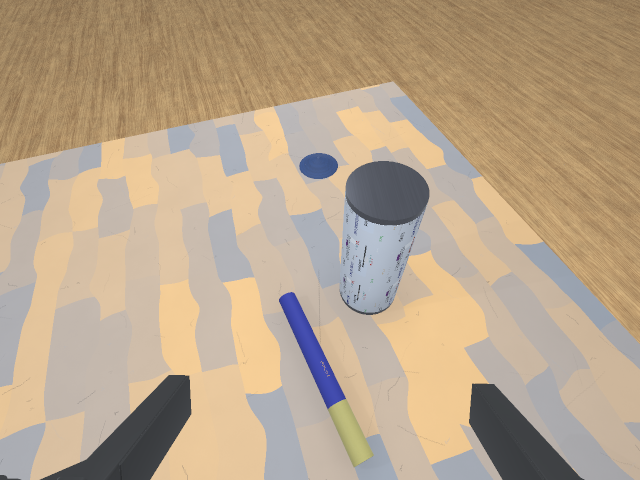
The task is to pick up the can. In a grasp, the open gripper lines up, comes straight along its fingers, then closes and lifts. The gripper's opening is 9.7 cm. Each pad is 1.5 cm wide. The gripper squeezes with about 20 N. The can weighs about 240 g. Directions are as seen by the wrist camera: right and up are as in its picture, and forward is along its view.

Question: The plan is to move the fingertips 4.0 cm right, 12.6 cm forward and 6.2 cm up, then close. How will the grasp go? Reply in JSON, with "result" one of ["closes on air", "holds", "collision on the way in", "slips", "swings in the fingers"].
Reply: {"result": "holds"}

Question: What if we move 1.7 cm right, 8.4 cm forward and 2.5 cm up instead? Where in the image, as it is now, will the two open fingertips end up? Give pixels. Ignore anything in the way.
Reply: (272, 289) and (435, 292)

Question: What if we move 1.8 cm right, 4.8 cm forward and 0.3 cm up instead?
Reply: (265, 345) and (464, 350)

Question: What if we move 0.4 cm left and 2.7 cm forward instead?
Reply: (206, 365) and (433, 371)
